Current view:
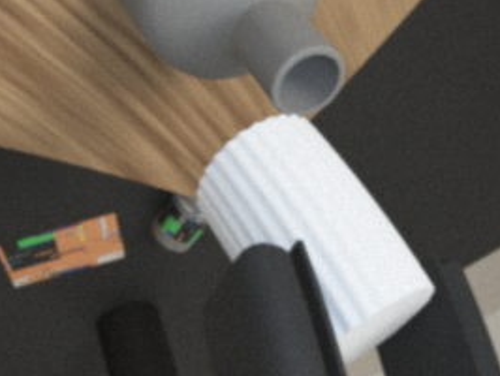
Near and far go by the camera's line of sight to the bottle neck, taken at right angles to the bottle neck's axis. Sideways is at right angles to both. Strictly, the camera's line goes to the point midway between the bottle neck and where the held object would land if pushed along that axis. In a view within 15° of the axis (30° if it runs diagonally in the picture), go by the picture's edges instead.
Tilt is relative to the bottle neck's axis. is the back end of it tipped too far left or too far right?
right
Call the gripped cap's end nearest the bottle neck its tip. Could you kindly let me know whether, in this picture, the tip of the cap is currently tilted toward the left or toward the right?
The tip is tilted toward the left.
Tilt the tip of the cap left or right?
Right
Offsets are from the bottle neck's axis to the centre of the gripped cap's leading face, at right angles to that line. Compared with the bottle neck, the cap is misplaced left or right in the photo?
Left
